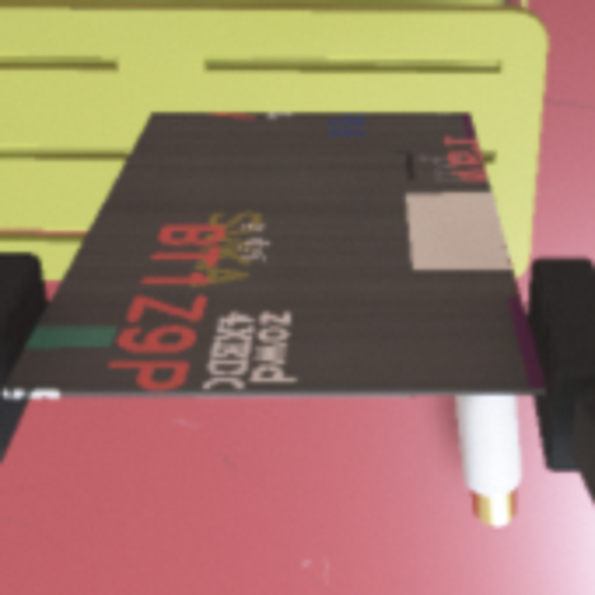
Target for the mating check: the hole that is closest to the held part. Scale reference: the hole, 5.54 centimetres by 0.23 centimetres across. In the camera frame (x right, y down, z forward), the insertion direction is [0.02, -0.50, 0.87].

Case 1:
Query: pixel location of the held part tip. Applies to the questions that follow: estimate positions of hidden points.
[311, 113]

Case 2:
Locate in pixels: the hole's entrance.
[351, 65]

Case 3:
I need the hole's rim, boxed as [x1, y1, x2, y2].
[204, 58, 500, 72]

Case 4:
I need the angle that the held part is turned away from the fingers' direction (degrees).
5.7°

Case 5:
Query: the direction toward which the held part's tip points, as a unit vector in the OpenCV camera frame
[-0.01, -0.41, 0.91]

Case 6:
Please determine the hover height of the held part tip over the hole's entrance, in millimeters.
22.2 mm

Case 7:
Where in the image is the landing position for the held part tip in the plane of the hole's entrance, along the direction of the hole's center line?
[318, 64]

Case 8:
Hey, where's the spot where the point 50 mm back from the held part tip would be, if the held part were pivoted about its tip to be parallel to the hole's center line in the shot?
[287, 272]

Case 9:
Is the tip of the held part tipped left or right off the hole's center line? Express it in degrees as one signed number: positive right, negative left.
-0.6

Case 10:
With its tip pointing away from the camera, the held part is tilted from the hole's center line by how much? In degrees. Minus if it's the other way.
5.7

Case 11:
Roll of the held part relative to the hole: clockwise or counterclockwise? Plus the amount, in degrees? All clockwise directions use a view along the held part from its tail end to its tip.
Counterclockwise, 0.1°

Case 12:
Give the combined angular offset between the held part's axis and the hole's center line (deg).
5.7°
